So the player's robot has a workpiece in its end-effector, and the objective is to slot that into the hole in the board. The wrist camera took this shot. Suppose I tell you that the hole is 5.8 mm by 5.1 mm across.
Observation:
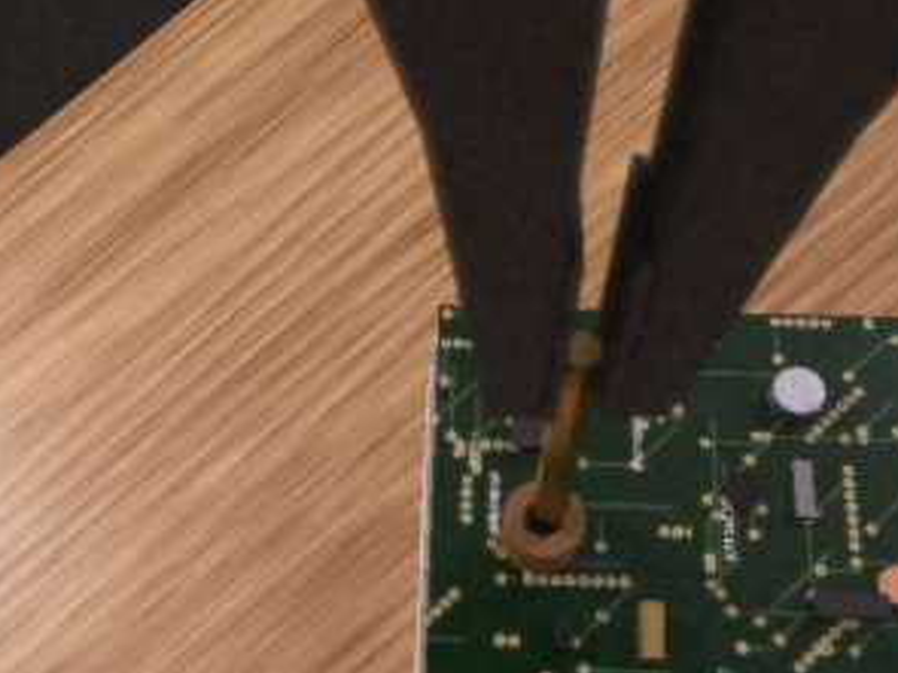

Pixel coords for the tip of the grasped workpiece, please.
[549, 507]
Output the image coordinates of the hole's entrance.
[544, 518]
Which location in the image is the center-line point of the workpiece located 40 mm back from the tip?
[580, 360]
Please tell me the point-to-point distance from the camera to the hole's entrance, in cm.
15.9 cm
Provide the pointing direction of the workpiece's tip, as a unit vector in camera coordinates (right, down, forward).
[0.00, 0.35, 0.94]
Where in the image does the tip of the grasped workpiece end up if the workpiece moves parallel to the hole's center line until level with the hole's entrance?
[549, 510]
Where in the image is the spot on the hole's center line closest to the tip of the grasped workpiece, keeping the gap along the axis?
[544, 514]
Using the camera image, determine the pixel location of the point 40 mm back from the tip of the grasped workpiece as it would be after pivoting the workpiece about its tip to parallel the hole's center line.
[579, 365]
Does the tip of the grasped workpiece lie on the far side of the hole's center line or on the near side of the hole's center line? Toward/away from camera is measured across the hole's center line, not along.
far side
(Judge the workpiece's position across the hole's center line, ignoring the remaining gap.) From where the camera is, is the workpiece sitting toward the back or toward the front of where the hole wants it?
back
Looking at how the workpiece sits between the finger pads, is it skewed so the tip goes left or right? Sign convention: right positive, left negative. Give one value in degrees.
0
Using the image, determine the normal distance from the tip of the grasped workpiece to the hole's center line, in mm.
1.3 mm
